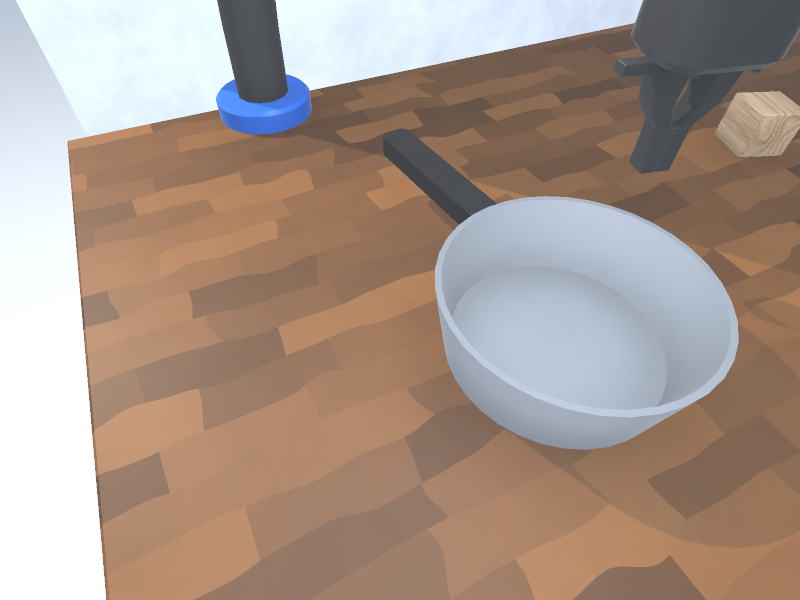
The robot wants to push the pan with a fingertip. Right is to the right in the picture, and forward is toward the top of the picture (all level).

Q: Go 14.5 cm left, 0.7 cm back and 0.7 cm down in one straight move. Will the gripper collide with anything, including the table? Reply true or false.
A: false
